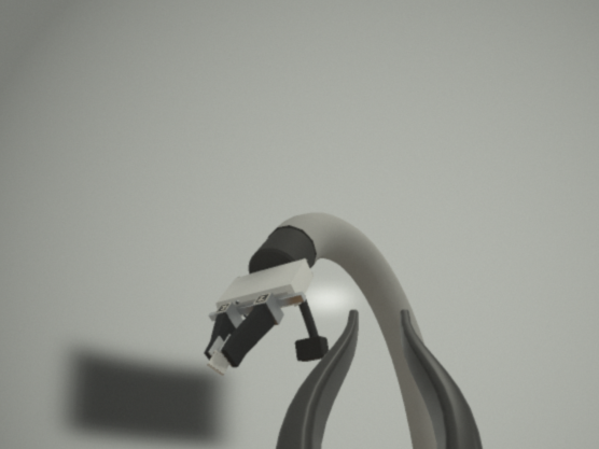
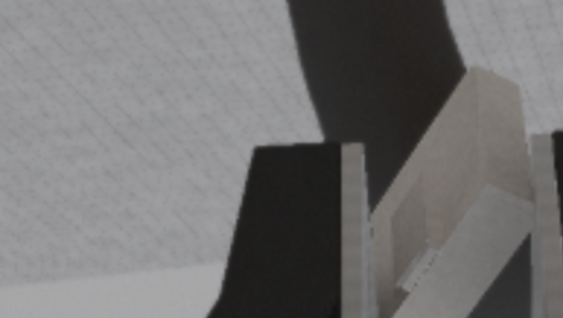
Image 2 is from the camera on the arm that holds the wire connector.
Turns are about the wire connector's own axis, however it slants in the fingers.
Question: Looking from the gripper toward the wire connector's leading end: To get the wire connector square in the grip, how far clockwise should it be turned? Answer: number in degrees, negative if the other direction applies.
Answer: -32

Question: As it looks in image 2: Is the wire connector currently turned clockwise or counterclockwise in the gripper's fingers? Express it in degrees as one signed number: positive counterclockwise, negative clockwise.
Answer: -32

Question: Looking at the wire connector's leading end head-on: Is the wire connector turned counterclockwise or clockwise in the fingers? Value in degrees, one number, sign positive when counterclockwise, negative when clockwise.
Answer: 32
